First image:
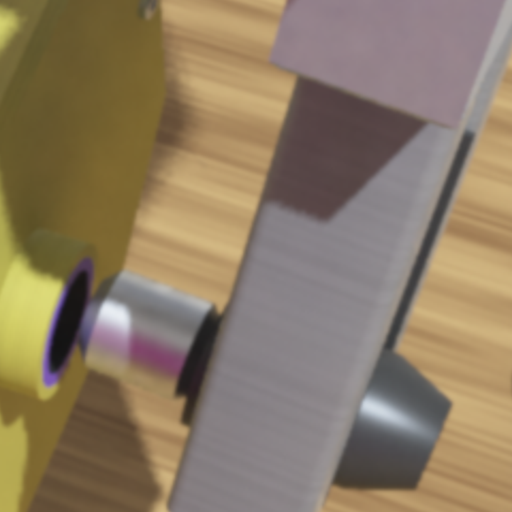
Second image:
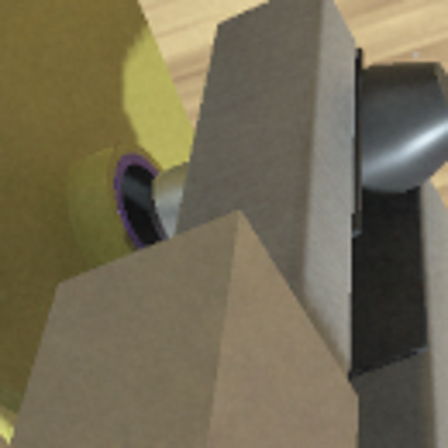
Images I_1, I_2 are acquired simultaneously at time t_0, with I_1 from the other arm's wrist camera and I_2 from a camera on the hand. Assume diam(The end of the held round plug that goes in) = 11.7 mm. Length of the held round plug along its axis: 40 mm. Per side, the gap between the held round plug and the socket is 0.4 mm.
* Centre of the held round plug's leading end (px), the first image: (92, 312)
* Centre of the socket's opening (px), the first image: (68, 322)
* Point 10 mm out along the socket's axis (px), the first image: (151, 348)
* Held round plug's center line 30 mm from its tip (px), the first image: (346, 412)
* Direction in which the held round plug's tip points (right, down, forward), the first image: [-0.89, -0.39, 0.24]
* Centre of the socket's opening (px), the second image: (147, 209)
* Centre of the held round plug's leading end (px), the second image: (164, 220)
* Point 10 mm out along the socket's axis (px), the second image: (214, 184)
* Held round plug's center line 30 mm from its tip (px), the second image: (378, 132)
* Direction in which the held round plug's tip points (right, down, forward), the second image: [-0.90, 0.37, 0.24]
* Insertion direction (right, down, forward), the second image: [-0.89, 0.32, 0.32]
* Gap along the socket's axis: 0.0029 m
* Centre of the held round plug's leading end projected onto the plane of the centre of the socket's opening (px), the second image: (145, 227)
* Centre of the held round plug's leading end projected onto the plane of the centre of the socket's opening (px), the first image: (68, 305)

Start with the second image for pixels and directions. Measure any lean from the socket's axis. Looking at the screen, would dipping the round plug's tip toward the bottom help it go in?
No

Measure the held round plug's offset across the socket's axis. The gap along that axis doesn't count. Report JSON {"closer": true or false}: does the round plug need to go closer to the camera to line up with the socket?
{"closer": false}

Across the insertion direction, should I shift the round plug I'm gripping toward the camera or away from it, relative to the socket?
I should shift it away from the camera.

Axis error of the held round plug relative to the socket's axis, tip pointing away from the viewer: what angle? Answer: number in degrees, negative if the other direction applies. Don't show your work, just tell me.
-5.0

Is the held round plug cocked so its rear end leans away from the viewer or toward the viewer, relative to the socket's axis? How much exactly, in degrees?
Away, 5.0 degrees
